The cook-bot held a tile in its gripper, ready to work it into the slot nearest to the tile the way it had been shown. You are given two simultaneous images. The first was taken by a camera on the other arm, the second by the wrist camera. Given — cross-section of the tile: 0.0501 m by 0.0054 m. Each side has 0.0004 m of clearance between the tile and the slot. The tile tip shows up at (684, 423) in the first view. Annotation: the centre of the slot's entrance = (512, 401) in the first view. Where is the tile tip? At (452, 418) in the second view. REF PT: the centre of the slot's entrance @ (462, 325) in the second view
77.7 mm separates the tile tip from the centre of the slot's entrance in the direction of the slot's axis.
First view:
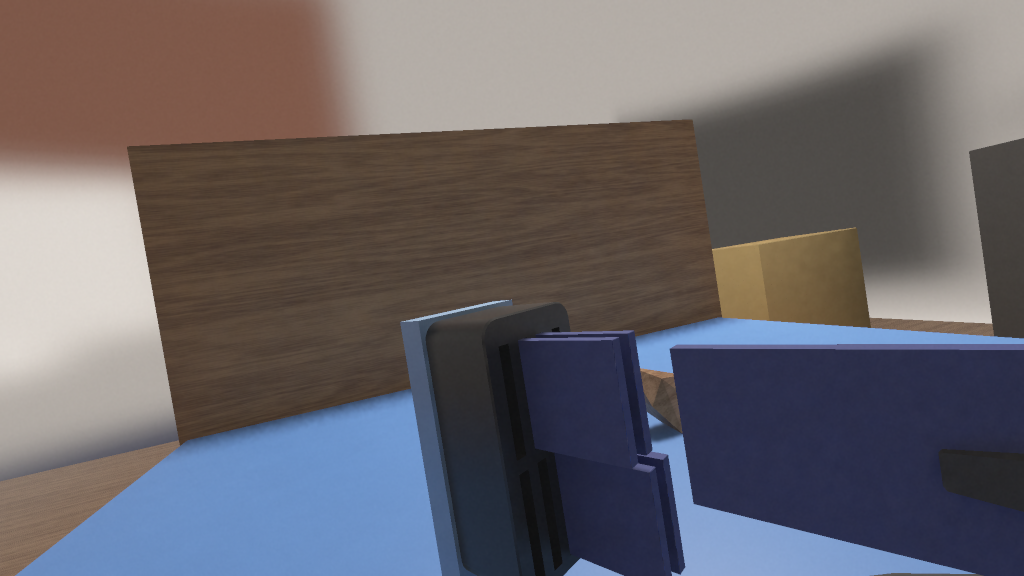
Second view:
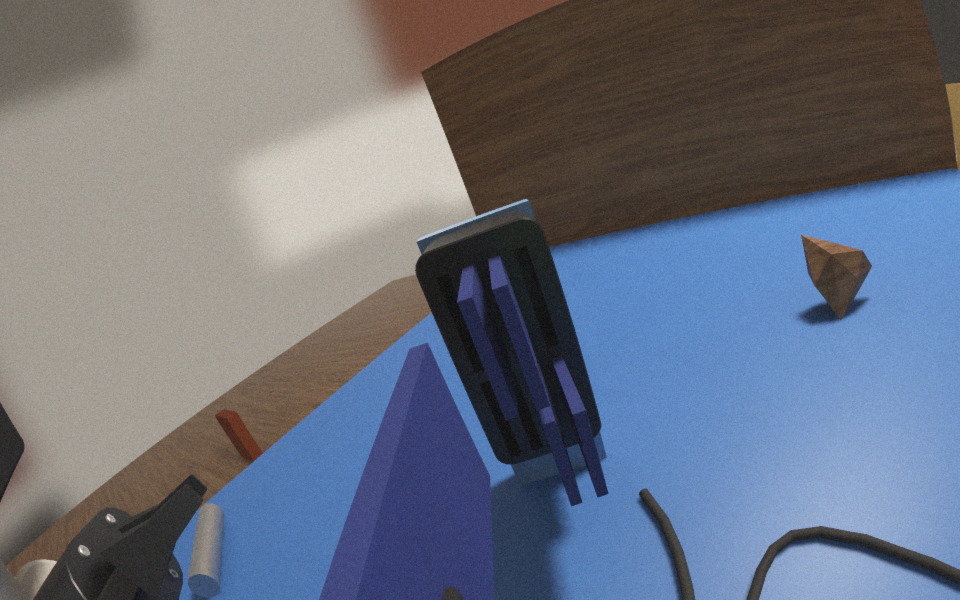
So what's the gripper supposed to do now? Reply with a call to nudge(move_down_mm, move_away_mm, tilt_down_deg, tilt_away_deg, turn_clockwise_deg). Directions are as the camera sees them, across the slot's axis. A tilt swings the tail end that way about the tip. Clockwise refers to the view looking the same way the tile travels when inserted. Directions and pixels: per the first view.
nudge(-0.1, 0.0, 0, 0, 0)
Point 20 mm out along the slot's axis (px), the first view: (547, 406)
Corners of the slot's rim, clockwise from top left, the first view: (498, 346), (508, 343), (526, 455), (516, 461)
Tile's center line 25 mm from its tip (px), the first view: (771, 434)
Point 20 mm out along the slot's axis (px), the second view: (460, 342)
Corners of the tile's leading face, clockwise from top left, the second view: (409, 348), (427, 342), (490, 475), (474, 479)
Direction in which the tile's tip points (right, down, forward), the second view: [0.00, -0.29, 0.96]
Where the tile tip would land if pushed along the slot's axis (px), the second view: (462, 325)
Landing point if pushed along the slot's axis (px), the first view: (512, 401)
